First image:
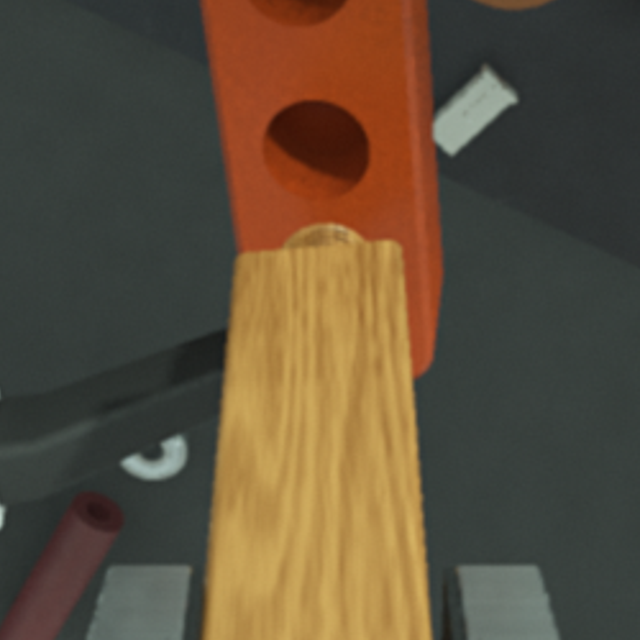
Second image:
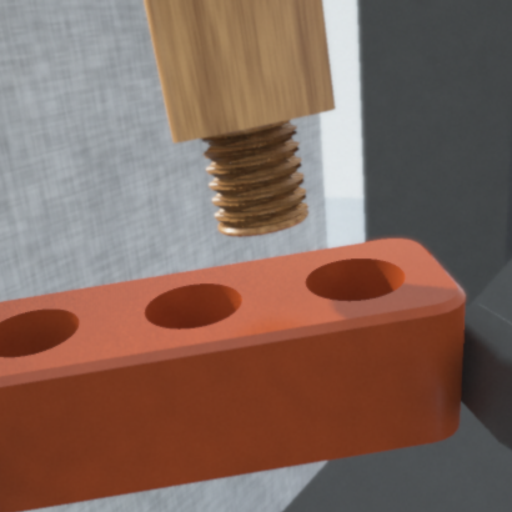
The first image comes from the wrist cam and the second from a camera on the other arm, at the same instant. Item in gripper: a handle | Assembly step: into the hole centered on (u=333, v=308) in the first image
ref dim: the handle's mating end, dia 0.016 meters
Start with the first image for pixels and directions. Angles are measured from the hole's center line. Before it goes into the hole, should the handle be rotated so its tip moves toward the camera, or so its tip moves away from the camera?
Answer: It should be rotated so its tip moves toward the camera.
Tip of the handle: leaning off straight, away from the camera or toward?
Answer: Away
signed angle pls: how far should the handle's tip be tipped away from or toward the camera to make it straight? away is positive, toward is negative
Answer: -4.4°
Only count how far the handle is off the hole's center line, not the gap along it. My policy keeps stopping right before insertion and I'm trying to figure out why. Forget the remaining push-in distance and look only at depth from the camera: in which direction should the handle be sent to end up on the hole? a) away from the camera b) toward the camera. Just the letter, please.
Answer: a
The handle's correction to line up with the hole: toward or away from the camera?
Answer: Away
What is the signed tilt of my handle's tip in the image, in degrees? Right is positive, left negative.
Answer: -5.8°
